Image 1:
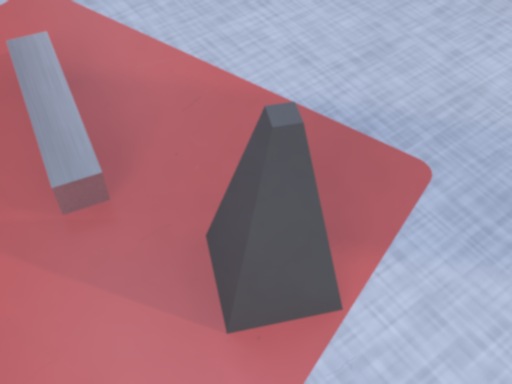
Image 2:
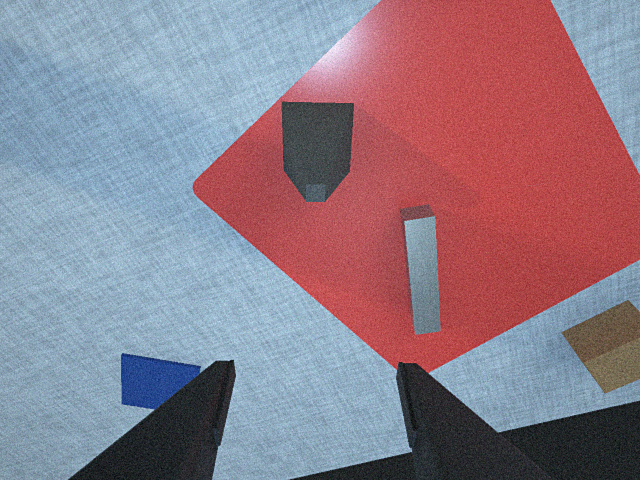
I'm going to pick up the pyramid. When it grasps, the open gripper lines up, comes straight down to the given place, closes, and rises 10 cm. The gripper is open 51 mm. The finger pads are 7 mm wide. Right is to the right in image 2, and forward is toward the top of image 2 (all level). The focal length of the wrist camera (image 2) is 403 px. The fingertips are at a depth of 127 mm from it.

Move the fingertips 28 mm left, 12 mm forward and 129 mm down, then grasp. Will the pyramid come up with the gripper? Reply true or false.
false

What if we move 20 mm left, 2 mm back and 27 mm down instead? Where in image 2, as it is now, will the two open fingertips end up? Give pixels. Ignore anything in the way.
(194, 313) and (330, 315)

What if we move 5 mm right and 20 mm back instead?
(256, 408) and (405, 410)
